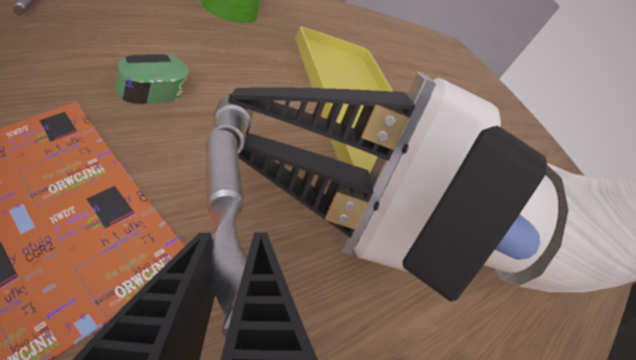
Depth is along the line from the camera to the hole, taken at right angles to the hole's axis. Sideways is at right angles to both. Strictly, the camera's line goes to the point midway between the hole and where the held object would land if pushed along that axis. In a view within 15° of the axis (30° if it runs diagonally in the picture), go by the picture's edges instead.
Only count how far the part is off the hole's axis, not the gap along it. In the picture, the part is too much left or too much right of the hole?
Too much left

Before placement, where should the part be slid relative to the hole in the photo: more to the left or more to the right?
It should be slid more to the right.

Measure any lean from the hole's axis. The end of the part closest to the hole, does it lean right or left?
It leans left.

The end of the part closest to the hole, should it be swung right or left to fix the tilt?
It should be swung right.

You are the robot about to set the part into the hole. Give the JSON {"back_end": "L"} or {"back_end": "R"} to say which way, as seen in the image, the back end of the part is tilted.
{"back_end": "R"}

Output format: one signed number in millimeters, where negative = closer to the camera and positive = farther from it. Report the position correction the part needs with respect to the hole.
4.8

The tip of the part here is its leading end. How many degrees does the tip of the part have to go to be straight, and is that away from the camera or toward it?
7°, away from the camera
